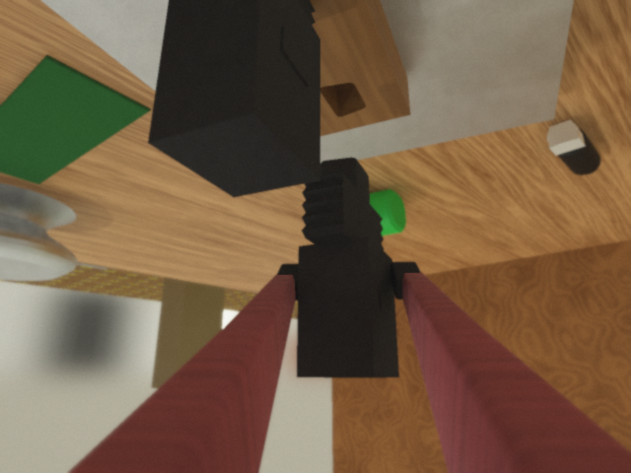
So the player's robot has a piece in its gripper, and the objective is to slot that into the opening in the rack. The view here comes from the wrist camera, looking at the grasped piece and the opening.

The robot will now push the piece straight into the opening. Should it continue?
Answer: Yes. It's lined up and straight, so push it straight in.
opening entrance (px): (344,99)
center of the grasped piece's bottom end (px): (346,169)
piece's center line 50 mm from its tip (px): (349,323)
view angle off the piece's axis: 63°
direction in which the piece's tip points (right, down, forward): [0.00, -0.95, 0.31]
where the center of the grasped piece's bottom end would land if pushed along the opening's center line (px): (344,99)
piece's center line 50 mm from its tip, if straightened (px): (349,323)
